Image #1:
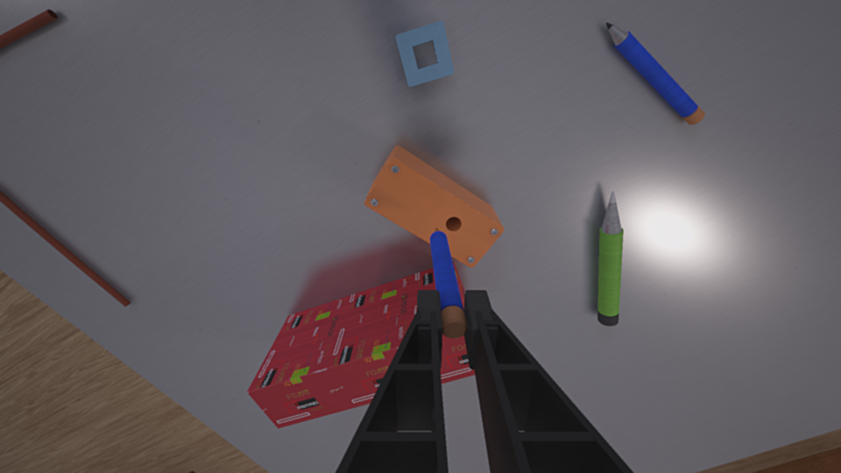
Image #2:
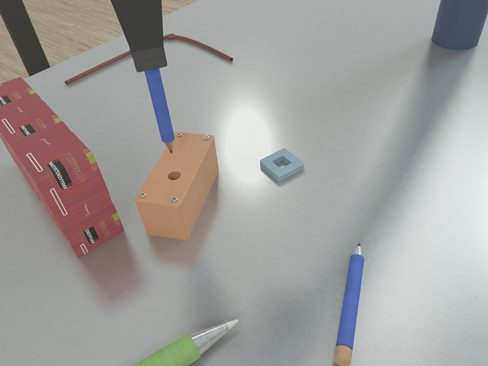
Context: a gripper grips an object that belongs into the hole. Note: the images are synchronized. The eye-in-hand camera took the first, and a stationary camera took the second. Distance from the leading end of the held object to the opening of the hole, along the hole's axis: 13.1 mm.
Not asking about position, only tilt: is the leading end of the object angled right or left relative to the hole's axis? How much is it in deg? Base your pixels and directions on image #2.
Left, 0.1 degrees
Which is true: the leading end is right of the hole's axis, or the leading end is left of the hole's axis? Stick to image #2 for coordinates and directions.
Right
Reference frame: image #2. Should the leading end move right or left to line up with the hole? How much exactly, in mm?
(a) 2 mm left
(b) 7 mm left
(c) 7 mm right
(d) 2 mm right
a
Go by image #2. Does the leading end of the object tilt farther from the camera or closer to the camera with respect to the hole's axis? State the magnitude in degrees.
Farther, 1.8 degrees
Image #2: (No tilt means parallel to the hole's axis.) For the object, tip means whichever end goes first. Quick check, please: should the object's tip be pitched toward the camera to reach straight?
Yes
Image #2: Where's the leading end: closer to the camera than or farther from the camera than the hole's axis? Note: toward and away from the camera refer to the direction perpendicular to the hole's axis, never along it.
Farther
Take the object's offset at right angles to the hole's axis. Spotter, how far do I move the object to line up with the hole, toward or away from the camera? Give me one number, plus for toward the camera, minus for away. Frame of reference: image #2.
+12 mm
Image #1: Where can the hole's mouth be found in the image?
(453, 224)
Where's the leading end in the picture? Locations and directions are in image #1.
(436, 228)
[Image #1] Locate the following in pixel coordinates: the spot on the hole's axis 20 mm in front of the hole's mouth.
(456, 237)
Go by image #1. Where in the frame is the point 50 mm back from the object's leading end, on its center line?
(444, 272)
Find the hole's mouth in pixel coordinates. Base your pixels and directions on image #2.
(174, 175)
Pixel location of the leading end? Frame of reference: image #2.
(171, 152)
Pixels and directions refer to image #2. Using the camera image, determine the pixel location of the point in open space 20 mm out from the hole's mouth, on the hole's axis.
(169, 155)
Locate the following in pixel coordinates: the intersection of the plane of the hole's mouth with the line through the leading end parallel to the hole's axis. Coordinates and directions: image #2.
(174, 165)
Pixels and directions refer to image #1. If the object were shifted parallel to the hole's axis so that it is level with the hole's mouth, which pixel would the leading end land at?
(435, 220)
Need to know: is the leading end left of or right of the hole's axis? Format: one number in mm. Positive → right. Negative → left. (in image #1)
-11
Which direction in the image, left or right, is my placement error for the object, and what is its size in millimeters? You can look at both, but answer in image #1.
Left, 11 mm
